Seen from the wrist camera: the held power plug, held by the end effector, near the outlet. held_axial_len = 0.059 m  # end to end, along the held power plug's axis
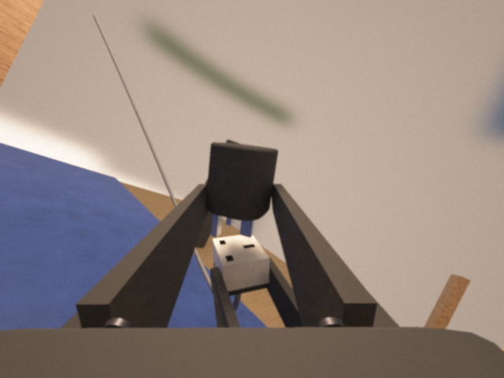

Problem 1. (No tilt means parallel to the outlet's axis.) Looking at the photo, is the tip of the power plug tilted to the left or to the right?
To the left.

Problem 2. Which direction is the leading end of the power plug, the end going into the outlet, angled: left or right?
left

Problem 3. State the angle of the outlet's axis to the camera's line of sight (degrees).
60°

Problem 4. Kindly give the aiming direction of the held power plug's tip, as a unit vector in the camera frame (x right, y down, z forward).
[-0.12, 0.97, 0.21]

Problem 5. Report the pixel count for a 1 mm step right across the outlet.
1.4

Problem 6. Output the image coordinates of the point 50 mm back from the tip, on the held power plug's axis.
(244, 160)

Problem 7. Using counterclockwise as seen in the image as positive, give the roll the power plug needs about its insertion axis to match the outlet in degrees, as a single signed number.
38

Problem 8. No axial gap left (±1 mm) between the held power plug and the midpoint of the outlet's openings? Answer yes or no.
no

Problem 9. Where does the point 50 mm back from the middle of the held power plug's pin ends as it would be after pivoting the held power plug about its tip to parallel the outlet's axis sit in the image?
(235, 160)

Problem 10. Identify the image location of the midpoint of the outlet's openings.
(238, 247)

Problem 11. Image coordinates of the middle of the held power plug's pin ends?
(235, 232)

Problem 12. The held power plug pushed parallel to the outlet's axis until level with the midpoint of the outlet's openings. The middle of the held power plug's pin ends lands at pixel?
(235, 249)

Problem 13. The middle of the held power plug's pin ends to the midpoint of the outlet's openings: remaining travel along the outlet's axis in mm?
12 mm

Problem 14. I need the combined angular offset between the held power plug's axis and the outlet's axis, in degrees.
7°
